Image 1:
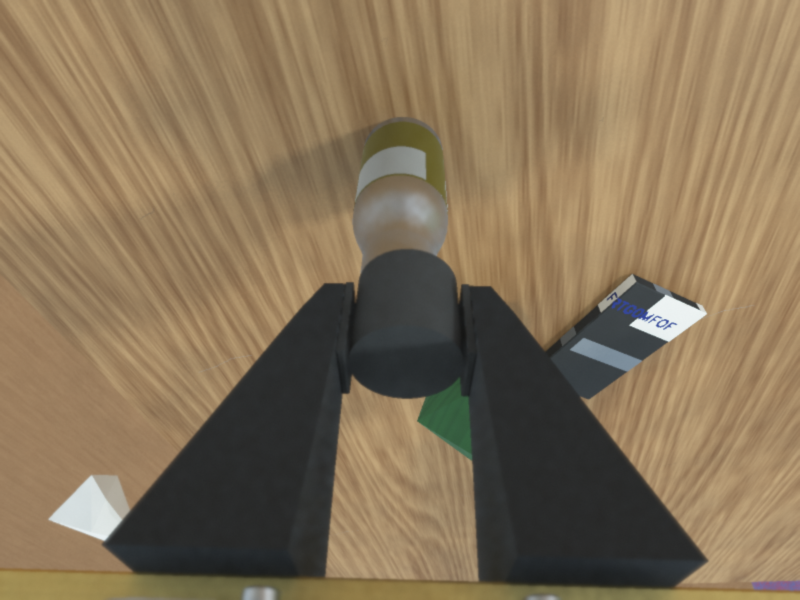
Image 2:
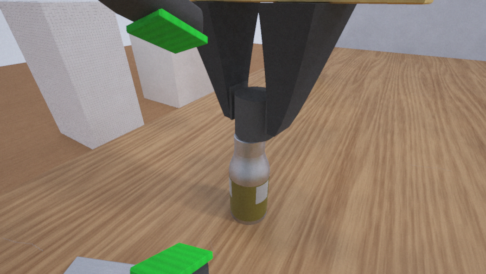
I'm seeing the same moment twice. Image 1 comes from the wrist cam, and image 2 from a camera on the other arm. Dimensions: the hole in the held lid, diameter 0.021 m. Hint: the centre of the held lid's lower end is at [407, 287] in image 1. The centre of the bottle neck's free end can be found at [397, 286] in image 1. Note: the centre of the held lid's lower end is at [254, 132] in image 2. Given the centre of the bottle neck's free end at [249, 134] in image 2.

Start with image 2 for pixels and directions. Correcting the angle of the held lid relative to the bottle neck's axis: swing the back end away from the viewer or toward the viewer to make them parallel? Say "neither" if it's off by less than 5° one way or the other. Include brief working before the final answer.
If it were straight, the held lid would be seen about 60° from end-on
It's seen about 61° from end-on
Its back end leans 61 - 60 = 1° away from the viewer, so its leading end points toward the viewer
Answer: neither
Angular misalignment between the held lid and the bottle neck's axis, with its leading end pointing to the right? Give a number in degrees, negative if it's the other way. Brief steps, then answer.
Leading end at [254, 132]
20 mm back along its center line: [256, 102]
If it were straight, that would be at [255, 102]
The difference has a component of 0.4 px to the right
At about 1.69 px/mm, that's 0.4 / 1.69 = 0.2 mm
Its back end leans asin(0.2 / 20) = 1° that way, so its leading end points to the left
Answer: -1
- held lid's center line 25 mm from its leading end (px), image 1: [406, 362]
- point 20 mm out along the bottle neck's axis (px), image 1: [395, 344]
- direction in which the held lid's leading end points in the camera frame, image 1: [0.02, -0.69, 0.72]
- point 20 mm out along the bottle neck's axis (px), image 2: [250, 105]
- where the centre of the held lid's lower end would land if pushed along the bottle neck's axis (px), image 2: [254, 134]
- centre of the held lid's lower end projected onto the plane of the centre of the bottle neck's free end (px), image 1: [407, 282]
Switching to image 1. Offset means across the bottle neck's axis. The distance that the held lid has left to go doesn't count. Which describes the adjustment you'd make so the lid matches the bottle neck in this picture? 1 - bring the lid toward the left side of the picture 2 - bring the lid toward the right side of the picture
1
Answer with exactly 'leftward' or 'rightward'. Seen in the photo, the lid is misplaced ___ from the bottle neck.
rightward
